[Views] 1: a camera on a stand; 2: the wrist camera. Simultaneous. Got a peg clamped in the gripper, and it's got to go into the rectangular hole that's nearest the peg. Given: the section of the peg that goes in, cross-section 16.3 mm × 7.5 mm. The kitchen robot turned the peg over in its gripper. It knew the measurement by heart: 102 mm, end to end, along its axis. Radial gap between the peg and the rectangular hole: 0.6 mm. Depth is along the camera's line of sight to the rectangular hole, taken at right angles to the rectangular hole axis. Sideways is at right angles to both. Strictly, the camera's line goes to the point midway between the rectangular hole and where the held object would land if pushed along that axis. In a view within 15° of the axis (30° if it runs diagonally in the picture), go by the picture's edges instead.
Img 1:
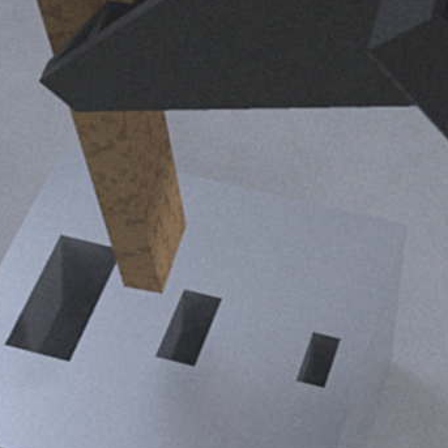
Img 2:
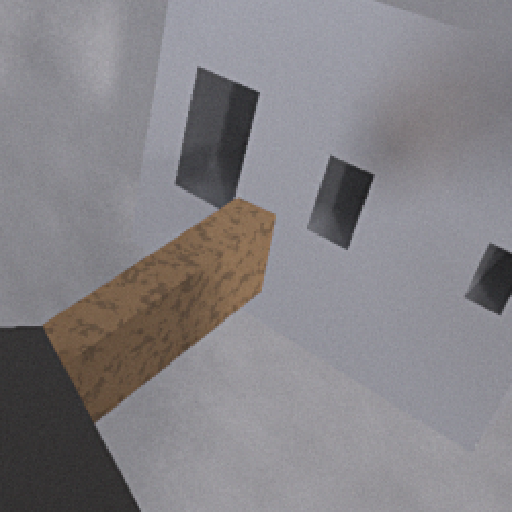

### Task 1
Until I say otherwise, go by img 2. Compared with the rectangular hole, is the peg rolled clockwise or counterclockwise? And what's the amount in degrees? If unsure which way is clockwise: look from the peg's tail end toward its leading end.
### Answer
counterclockwise, 4°
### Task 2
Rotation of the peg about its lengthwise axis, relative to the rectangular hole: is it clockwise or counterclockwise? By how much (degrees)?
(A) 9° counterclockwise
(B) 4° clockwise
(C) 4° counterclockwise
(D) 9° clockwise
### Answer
C
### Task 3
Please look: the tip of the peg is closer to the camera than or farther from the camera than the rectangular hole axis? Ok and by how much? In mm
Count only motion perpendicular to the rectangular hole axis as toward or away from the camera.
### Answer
farther, 1.8 mm
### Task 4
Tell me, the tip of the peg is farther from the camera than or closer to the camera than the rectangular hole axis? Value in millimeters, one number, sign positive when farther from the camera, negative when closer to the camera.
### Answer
1.8
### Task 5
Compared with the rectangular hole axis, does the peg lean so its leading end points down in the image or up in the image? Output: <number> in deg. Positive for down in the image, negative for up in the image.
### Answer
0
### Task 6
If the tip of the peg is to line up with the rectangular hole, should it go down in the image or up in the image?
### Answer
down
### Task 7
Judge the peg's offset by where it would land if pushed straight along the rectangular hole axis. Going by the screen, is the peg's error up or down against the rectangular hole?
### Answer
The error is up on the screen.
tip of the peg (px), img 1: (155, 255)
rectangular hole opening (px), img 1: (189, 327)
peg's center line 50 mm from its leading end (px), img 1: (107, 57)
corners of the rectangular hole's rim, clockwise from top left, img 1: (184, 289), (222, 298), (194, 366), (155, 356)
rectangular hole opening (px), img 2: (339, 203)
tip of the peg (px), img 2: (250, 244)
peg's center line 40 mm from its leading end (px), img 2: (97, 355)
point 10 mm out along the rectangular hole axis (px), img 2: (311, 223)
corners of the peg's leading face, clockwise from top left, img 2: (238, 197), (277, 214), (261, 291), (225, 272)
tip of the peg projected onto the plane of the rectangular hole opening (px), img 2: (320, 193)
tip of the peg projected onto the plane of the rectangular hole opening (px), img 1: (172, 322)
